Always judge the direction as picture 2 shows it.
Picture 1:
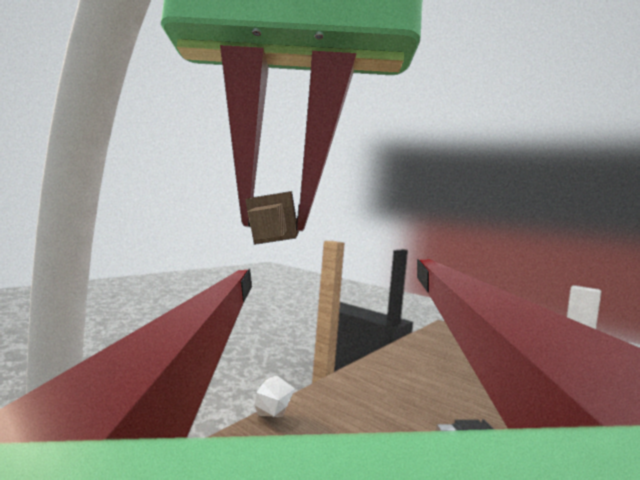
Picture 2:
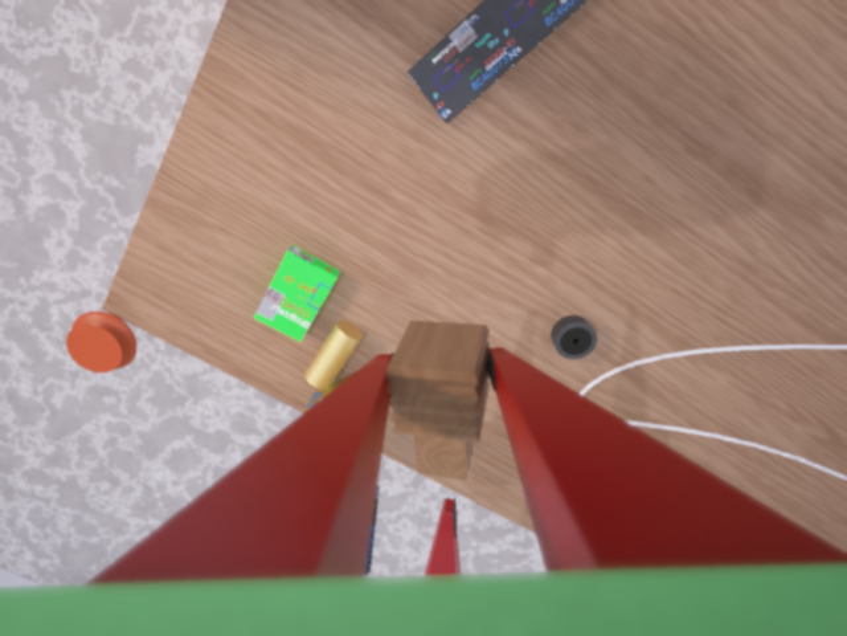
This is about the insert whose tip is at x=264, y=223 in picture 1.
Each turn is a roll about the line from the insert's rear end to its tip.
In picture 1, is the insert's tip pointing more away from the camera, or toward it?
Toward
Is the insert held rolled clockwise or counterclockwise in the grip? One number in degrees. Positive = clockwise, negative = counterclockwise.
13.4
